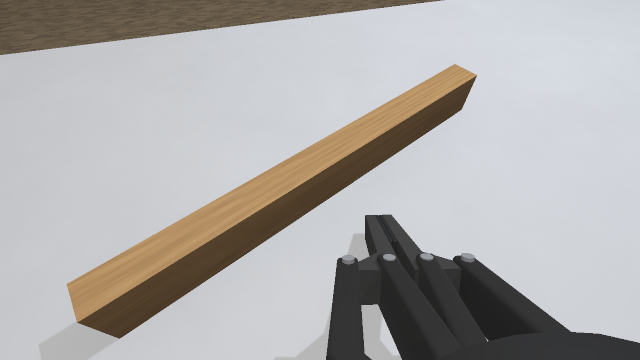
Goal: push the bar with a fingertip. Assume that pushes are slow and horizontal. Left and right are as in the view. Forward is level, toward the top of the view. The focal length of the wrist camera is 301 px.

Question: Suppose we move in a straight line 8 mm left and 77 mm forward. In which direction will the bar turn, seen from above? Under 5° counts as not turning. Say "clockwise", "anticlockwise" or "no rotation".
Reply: anticlockwise
